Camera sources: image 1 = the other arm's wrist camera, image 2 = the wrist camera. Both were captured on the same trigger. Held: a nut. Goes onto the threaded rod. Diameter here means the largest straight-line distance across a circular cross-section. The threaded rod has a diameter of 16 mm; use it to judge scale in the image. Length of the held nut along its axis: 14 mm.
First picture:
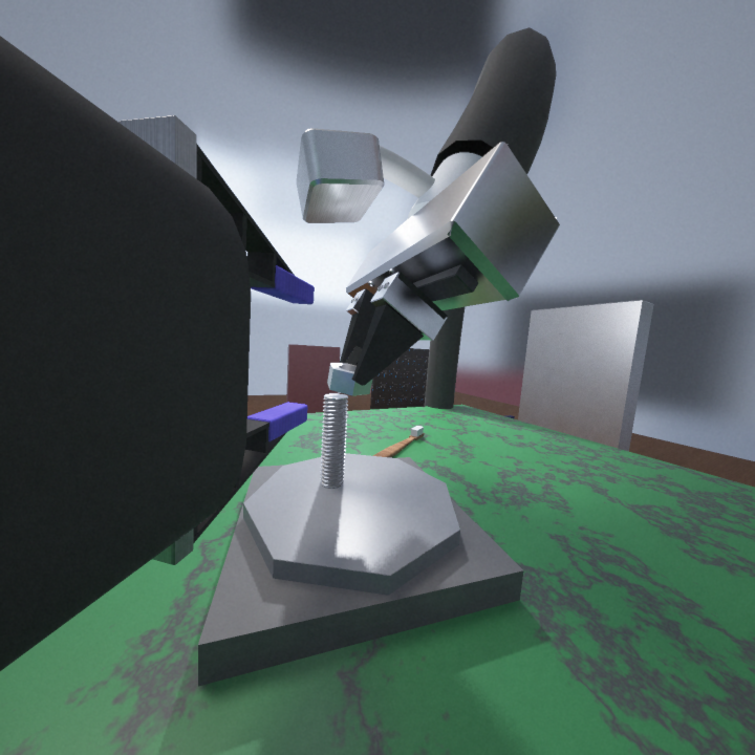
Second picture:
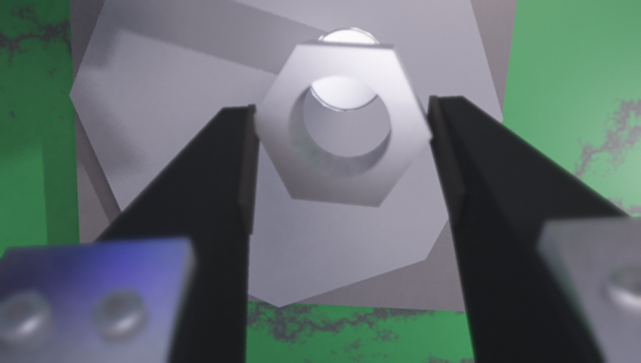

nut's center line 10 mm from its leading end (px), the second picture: x=341, y=124
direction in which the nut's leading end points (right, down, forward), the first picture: [-0.20, 0.96, 0.22]
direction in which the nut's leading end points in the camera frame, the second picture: [0.15, -0.31, 0.94]
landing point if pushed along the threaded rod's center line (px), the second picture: x=346, y=110
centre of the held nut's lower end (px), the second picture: x=347, y=112
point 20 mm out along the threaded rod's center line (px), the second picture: x=354, y=74
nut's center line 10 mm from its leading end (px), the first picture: x=350, y=373
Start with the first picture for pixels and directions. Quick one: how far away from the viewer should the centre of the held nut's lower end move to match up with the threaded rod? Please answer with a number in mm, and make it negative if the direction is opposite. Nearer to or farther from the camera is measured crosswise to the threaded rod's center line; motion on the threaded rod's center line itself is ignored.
-2
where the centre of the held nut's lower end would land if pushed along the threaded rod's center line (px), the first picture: x=347, y=395
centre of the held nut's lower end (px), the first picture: x=348, y=388
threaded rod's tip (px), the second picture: x=347, y=70
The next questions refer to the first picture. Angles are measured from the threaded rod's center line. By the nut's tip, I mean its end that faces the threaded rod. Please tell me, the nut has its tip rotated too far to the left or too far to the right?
Too far to the left.
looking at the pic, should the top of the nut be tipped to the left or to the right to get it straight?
left
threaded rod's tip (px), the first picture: x=336, y=395
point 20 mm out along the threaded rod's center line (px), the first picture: x=337, y=364
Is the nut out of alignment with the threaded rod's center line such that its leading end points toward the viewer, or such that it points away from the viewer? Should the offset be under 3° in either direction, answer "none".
away
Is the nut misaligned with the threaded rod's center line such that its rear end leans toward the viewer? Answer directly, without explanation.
yes
